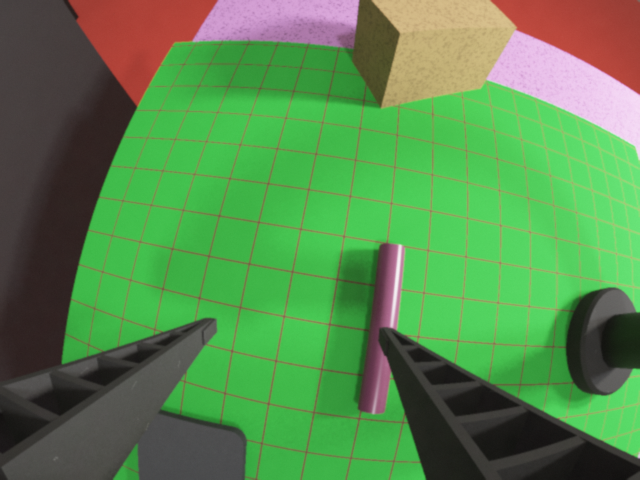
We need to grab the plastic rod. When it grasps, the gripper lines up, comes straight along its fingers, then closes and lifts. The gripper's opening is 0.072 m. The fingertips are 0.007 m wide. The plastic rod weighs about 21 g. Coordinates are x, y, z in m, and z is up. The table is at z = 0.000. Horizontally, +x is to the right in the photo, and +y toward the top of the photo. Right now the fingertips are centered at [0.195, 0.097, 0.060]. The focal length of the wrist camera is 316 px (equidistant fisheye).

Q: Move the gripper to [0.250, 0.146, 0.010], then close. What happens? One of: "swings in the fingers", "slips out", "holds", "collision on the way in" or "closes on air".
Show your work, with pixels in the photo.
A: Open fingertips: [333, 246] and [443, 250]
Their height above the table: 0.010 m
Way in: clear.
The fingers overlap it by 0.009 m from their tips.
Width at the pads: 0.016 m
Once gripped, the pads press on it about 10° from head-on.
Weight: about 21 g
Center of mass: [383, 328]
The pads can hold that.
Answer: holds

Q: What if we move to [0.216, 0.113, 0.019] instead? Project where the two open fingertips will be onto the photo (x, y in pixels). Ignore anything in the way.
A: [274, 298] and [399, 303]
